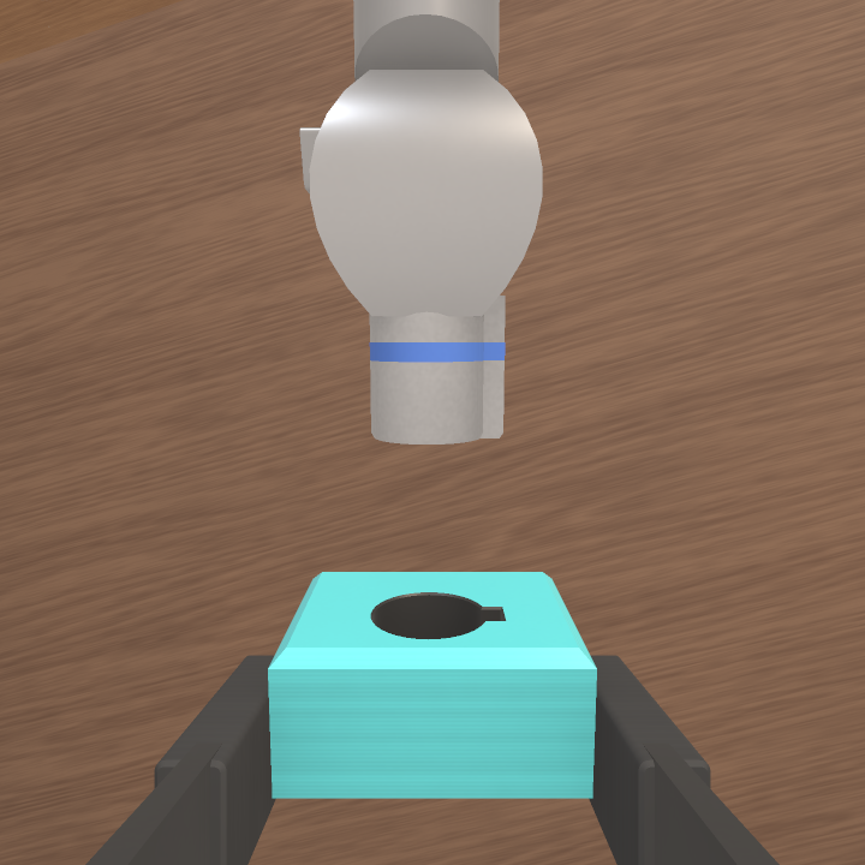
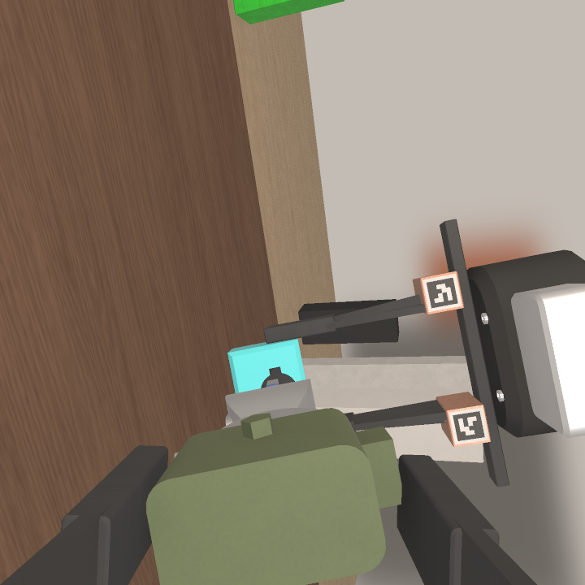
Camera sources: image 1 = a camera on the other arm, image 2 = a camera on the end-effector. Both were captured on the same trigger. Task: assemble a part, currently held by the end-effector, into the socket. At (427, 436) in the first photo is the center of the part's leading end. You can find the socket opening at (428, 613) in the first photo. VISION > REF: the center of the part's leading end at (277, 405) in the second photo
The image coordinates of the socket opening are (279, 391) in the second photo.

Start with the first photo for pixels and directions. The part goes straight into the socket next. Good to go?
Yes. It's lined up and straight, so slide it straight in.
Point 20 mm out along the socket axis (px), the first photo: (428, 485)
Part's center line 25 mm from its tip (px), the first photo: (427, 261)
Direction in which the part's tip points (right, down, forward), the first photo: [0.00, 0.99, 0.14]
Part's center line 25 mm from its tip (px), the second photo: (276, 421)
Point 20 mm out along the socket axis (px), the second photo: (278, 401)
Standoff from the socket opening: 27.3 mm
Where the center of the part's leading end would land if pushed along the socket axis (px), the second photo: (279, 391)
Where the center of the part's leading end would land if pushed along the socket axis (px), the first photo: (427, 613)

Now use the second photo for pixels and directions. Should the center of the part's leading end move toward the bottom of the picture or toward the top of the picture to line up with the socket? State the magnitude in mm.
0.2 mm up

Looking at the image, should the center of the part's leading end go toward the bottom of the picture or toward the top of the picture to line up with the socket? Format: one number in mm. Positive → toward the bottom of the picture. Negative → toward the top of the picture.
-0.2
